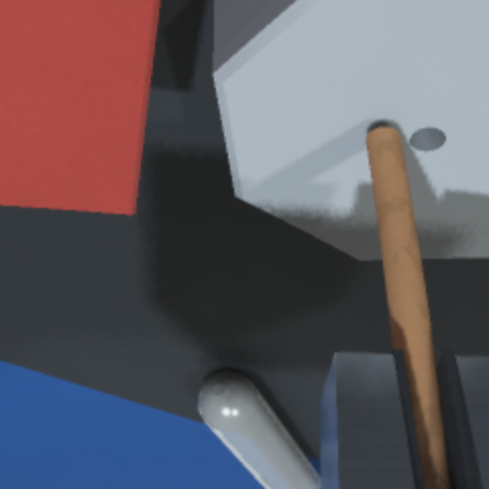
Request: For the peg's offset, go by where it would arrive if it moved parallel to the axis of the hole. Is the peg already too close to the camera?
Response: Yes
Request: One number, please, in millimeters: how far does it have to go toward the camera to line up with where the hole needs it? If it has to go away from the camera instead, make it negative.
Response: -3.8 mm
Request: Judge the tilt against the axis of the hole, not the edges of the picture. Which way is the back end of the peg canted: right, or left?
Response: It's canted right.
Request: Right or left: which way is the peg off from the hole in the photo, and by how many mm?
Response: Left, 6.1 mm
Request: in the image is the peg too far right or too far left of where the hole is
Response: too far left
